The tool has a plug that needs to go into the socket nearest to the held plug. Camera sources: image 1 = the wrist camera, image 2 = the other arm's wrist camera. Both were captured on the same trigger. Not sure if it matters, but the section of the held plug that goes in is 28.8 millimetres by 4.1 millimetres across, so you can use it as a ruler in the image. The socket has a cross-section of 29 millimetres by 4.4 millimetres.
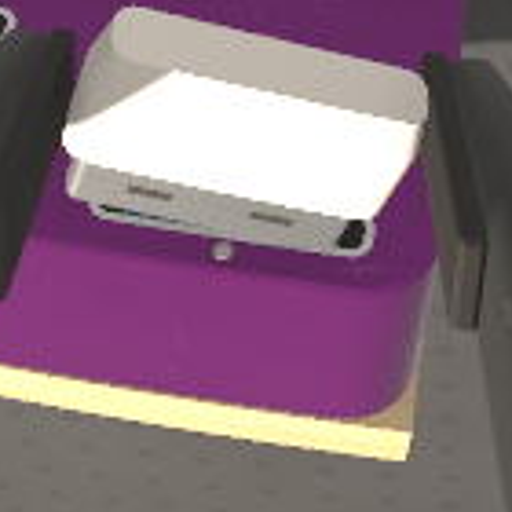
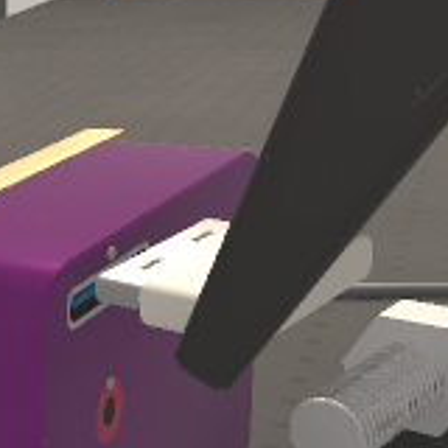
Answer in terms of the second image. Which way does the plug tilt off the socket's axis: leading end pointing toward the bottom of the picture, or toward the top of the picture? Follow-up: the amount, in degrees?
3 deg up

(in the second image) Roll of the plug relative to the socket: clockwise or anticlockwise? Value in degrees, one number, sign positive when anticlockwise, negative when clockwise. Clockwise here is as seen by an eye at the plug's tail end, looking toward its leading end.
6

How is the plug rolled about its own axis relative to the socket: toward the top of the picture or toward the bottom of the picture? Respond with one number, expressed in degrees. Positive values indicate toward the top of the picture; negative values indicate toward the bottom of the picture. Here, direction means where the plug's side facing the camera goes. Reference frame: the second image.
-6

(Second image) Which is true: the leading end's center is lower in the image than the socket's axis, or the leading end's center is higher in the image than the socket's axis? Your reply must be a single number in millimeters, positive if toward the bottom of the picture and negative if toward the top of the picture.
-5

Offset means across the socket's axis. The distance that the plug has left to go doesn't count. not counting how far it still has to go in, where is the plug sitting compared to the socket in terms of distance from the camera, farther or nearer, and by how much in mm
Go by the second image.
farther, 1 mm

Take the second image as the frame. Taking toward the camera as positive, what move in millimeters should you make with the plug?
1 mm

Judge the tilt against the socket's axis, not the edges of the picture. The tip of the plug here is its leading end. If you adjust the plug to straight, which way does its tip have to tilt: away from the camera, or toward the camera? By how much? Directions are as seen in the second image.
Toward the camera, 15 degrees

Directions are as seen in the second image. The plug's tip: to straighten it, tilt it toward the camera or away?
Toward, by 15°.
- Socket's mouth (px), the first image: (231, 214)
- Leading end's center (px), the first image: (201, 210)
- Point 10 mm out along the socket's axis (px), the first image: (232, 158)
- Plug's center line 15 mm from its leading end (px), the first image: (241, 131)
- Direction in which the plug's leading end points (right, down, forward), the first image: [-0.34, 0.65, 0.68]
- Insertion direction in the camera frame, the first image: [-0.09, 0.73, 0.68]
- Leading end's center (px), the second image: (154, 258)
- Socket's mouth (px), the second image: (110, 283)
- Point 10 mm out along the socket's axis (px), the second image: (174, 292)
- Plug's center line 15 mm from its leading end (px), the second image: (243, 275)
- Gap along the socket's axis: 6 mm
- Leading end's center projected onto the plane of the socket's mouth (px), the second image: (117, 253)
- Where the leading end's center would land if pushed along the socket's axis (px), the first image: (201, 242)

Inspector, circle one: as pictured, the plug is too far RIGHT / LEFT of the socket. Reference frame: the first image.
Left

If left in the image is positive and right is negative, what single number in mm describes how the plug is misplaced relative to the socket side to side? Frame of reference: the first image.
+3 mm

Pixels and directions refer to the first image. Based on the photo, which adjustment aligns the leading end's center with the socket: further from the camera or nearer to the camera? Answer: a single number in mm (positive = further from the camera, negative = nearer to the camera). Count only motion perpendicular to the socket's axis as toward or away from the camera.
4

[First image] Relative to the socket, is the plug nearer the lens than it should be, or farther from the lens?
Nearer
